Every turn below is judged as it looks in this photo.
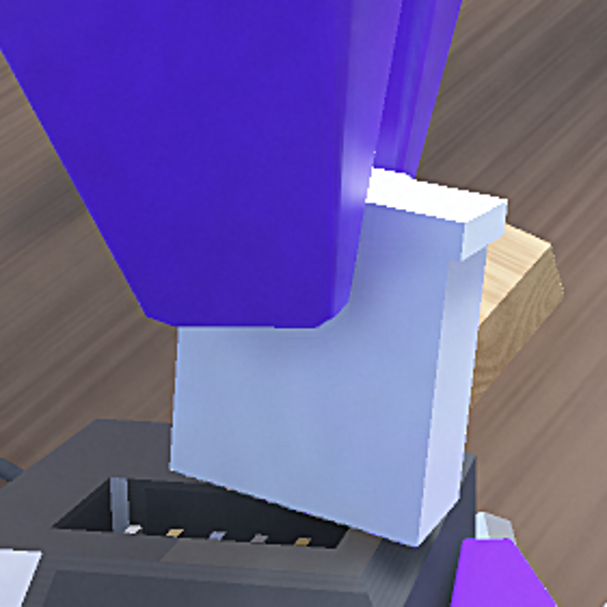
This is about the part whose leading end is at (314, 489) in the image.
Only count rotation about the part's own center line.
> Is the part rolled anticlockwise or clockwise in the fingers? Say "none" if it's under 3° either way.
Clockwise
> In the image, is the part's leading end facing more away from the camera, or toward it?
Away
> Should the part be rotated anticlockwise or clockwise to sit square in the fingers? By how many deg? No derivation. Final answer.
16° anticlockwise
